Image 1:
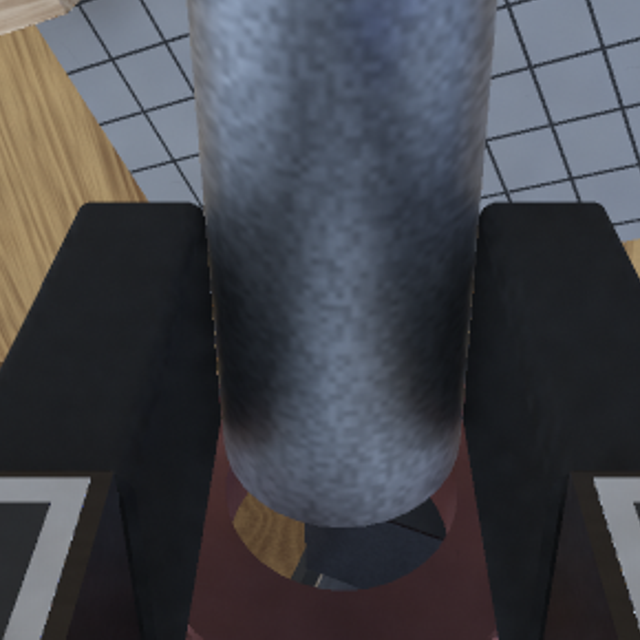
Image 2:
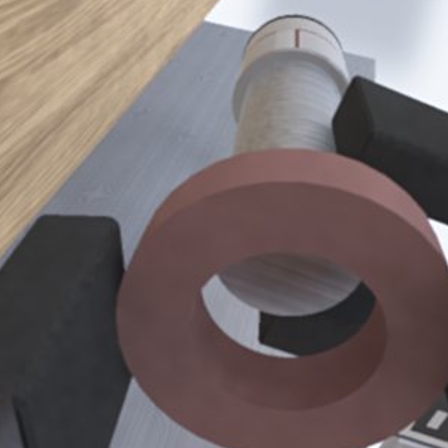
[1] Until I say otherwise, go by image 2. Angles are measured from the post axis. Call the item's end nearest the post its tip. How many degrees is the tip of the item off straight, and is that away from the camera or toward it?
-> 2°, away from the camera
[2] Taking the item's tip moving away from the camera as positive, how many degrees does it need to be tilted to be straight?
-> -2°
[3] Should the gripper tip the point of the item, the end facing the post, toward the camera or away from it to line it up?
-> Toward the camera
